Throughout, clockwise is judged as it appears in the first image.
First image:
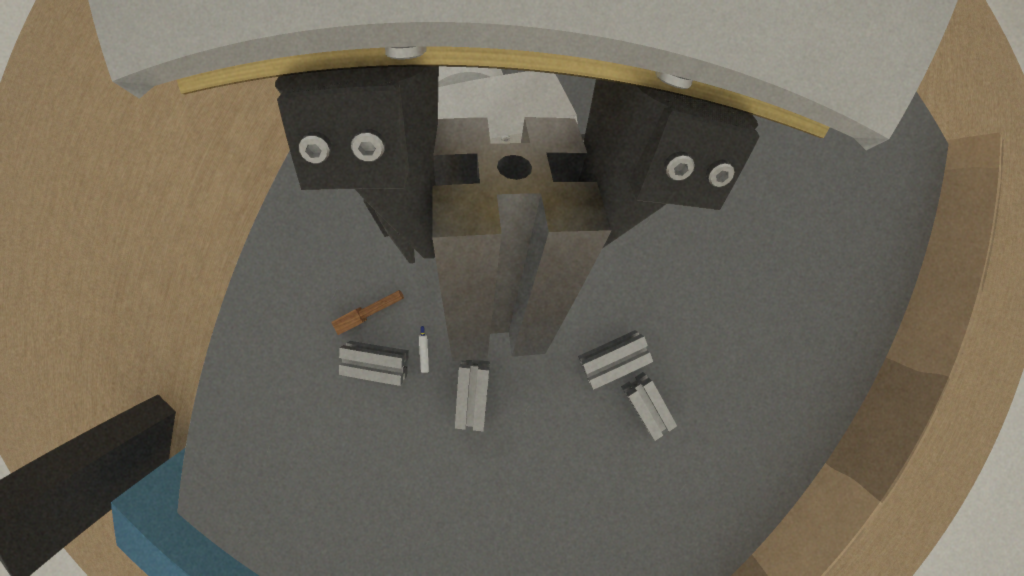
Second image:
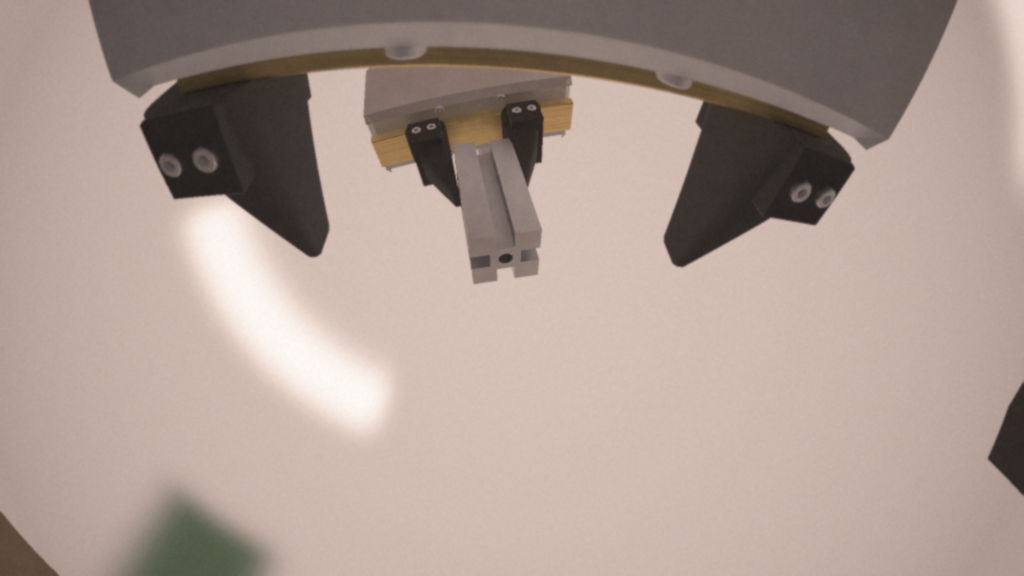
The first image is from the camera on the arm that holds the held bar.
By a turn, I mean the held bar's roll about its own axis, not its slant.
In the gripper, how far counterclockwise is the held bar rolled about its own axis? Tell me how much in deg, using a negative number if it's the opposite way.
5
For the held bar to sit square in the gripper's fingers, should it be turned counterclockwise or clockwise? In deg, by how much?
clockwise, 5°
